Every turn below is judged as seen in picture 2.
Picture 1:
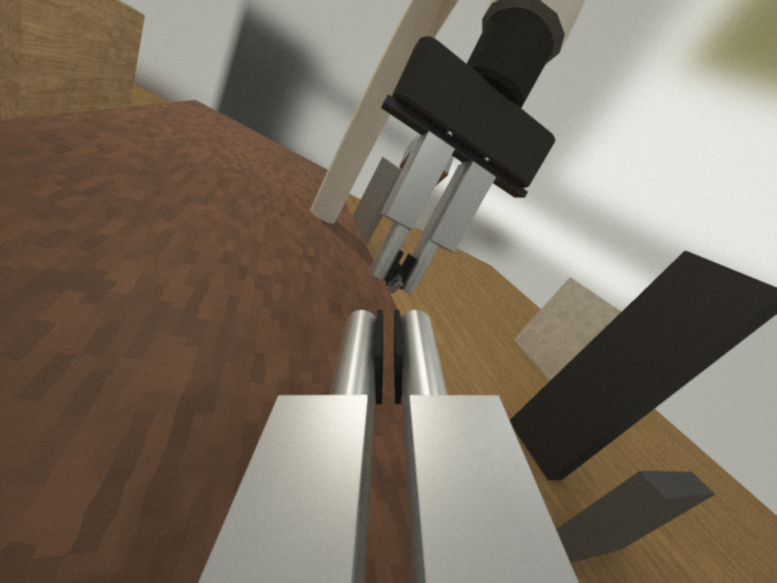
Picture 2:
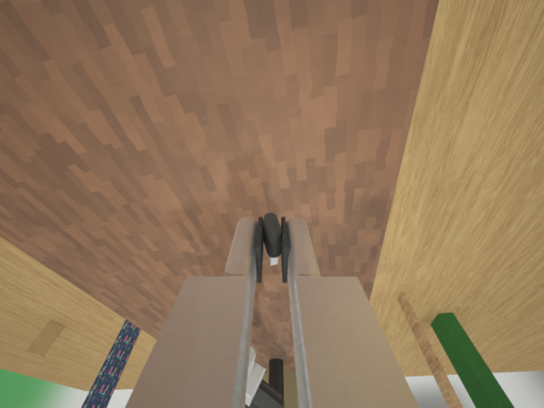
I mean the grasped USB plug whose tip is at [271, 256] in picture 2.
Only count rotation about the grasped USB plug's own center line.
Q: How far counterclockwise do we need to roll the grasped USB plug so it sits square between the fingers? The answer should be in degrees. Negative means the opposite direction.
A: -16
